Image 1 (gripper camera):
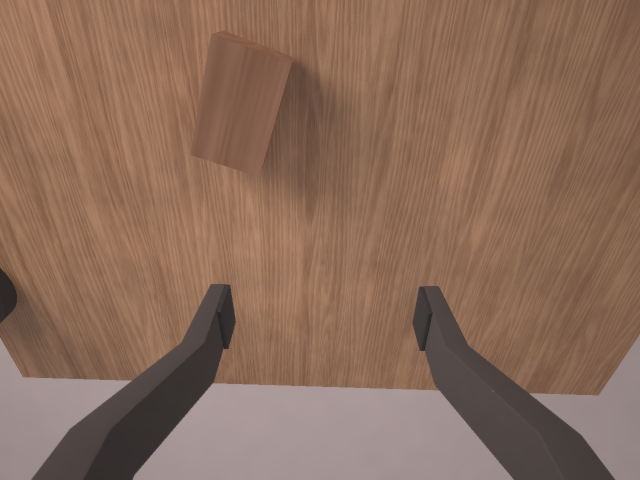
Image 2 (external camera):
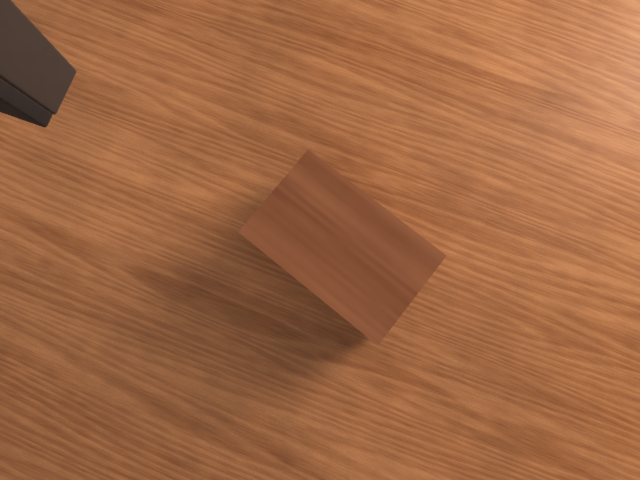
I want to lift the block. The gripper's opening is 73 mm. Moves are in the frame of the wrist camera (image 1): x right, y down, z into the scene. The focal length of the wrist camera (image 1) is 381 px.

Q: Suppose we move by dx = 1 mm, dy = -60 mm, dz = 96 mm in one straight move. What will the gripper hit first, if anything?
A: Nothing

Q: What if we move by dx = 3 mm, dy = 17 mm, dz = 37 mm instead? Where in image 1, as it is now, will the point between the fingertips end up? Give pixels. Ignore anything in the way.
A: [329, 326]

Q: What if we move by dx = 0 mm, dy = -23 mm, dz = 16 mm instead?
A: [323, 245]

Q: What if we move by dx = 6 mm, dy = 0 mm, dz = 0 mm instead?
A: [340, 304]

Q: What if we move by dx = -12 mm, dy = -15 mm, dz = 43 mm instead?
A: [299, 261]

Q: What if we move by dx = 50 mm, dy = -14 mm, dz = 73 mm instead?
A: [407, 259]

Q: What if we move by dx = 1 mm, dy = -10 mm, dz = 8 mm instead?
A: [326, 278]

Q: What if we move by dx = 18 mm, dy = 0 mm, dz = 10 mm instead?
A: [365, 300]

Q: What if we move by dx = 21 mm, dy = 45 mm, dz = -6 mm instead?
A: [379, 423]
